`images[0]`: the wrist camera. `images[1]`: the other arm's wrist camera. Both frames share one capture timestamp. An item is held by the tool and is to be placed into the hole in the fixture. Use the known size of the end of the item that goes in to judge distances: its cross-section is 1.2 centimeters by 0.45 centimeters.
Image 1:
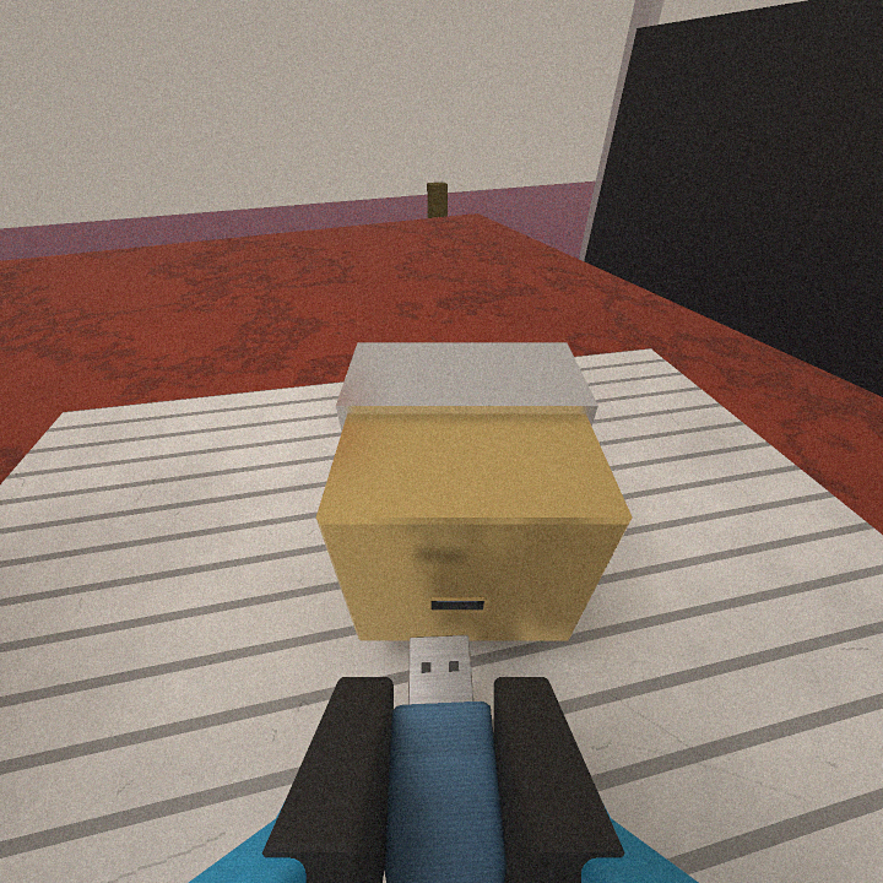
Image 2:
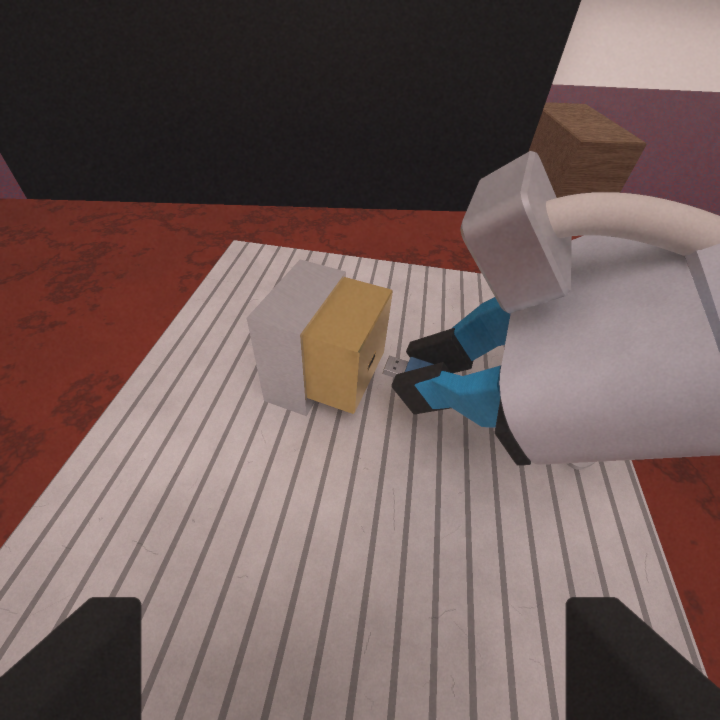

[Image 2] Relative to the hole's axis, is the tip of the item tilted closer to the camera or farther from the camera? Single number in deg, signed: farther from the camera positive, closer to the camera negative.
-5
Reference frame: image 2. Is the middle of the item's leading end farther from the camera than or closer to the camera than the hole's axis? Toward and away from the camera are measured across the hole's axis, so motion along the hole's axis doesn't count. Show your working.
Image 2: tip at (385, 364), hole at (371, 361)
Image 1: tip at (439, 639), hole at (457, 605)
Let g be the gap along the axis, d the offset away from image 2's camera, and s the offset downward in image 2
s ≈ -0.7 mm
In image 2 it looks 8.4 mm out along the axis: 0.98 g + 0.18 d = 8.4
In image 1 it looks -4.0 mm across the axis (right is positive): 0.65 d - 0.76 s = -4.0
Solving: g = 9.9 mm, d = -7.0 mm
Answer: Closer
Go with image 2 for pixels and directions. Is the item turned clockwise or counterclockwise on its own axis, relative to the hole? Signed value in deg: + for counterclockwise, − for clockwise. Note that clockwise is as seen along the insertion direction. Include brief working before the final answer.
Across its tip, its midline runs from (382, 371) to (388, 357)
Matched to the hole, that would run from (382, 371) to (388, 357)
So it's rolled about 0°
Answer: 0
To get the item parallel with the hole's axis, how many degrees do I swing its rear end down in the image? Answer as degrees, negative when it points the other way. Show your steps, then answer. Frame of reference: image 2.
Tip at (385, 364)
10 mm back along its center line: (402, 369)
If it were straight, that would be at (402, 369)
The difference has a component of 0.3 px down in the image
At about 1.72 px/mm, that's 0.3 / 1.72 = 0.2 mm
Its rear end leans asin(0.2 / 10) = 1° that way, so its tip points up in the image
Answer: -1
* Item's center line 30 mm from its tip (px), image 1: (445, 849)
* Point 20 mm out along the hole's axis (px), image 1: (460, 705)
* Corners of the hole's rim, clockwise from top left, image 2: (375, 351), (374, 357), (367, 370), (368, 365)
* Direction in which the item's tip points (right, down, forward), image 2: [-0.94, -0.32, 0.14]
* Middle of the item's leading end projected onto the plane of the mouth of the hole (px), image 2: (370, 359)
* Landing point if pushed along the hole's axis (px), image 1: (439, 593)
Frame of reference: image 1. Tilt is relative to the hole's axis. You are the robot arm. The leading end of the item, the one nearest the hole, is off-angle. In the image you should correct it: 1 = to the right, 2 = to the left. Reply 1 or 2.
1
